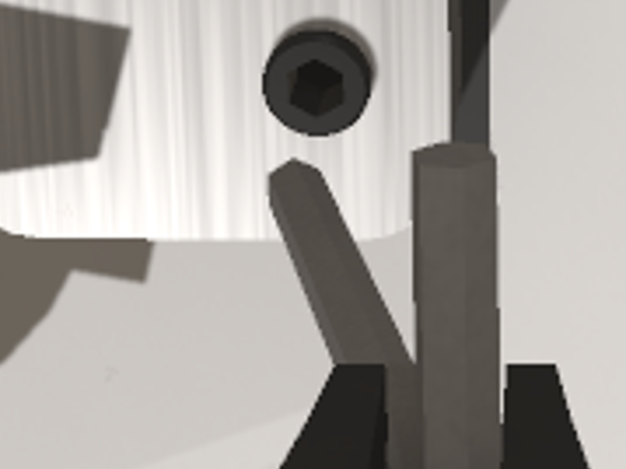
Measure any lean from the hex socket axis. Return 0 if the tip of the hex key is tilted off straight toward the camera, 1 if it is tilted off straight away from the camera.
1
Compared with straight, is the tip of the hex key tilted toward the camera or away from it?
The tip is tilted 11° away from the camera.
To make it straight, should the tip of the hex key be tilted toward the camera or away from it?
The tip should be tilted 11° toward the camera.
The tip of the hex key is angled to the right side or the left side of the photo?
It is angled to the left side.
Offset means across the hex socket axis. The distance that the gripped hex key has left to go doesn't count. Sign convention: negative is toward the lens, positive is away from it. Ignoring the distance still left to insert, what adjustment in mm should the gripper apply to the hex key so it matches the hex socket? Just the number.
-1.4
